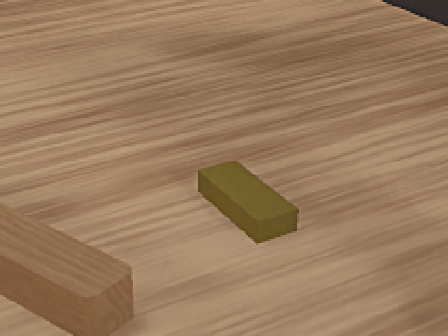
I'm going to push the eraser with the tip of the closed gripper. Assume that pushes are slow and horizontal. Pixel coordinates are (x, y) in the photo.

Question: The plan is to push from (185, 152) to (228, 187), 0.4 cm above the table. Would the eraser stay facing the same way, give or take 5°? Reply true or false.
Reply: true

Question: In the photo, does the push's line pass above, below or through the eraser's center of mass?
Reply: Through it

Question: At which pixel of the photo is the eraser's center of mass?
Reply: (245, 199)
